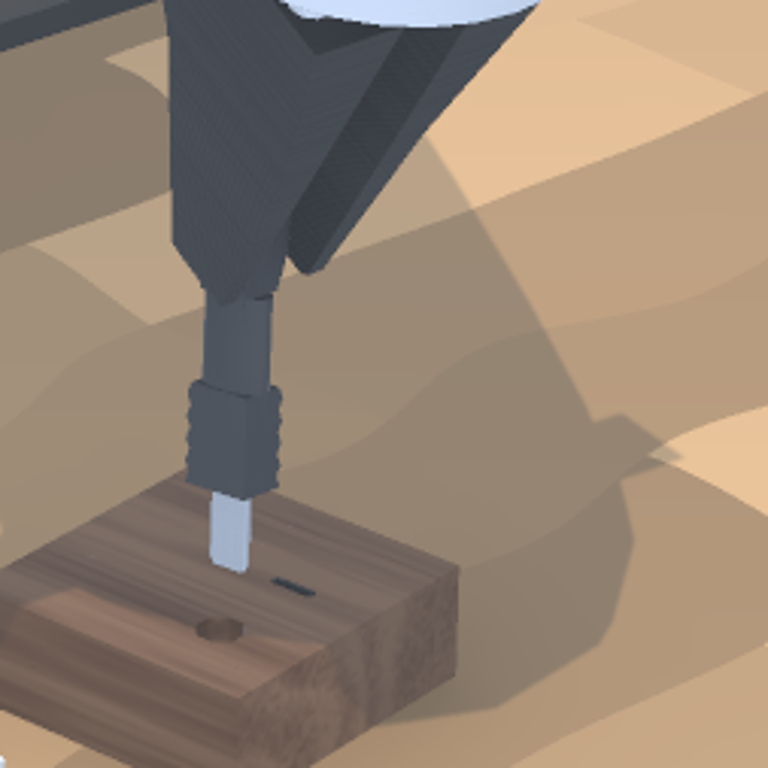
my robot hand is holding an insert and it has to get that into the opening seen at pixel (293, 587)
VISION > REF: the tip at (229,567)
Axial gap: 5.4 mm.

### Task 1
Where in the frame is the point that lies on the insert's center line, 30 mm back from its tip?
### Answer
(237,340)
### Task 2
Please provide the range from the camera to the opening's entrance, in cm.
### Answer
67.9 cm
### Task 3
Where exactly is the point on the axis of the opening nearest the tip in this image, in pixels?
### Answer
(293,549)
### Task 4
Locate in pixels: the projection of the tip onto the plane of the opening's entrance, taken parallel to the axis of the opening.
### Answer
(228,604)
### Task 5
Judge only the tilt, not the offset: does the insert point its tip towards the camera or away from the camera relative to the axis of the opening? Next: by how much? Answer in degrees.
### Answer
Towards, 7°
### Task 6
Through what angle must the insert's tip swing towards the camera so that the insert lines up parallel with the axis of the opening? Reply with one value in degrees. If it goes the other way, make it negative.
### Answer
-7
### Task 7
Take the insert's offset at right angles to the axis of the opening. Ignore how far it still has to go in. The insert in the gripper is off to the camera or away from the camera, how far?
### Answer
To the camera, 5 mm.
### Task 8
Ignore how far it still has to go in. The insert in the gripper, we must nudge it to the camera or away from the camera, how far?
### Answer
Away from the camera, 5 mm.
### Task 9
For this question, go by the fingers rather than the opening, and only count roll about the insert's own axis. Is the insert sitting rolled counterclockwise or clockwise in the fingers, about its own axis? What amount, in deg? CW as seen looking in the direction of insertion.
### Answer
Hard to tell from this view: somewhere between 6° clockwise and 25° counterclockwise. I'd look again from closer, or from another side.
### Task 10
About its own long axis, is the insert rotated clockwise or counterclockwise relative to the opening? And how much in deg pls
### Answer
Unclear from this view: probably between 13° clockwise and 17° counterclockwise. I'd look again from closer, or from another side.
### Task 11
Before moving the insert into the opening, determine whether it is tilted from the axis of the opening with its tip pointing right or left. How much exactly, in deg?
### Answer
Left, 1°
